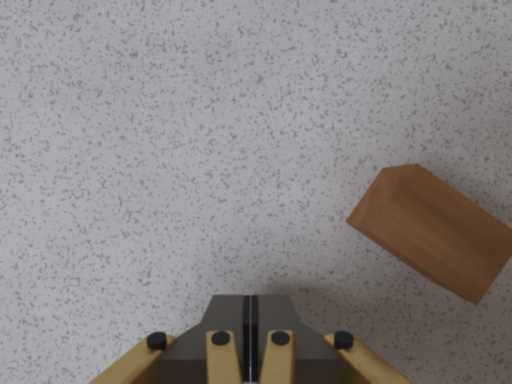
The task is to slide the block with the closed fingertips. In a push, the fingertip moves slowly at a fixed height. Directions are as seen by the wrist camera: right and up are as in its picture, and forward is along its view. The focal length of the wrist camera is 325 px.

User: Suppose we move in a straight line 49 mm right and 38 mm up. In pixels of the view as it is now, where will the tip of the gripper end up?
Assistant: [406, 203]

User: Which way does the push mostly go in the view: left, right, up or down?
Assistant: right

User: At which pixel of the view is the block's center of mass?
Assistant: [424, 229]

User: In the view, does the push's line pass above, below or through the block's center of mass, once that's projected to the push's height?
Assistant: Above it

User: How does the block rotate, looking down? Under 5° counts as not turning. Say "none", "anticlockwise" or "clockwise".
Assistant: clockwise

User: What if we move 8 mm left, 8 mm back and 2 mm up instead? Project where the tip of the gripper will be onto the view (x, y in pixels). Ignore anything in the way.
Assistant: [223, 325]
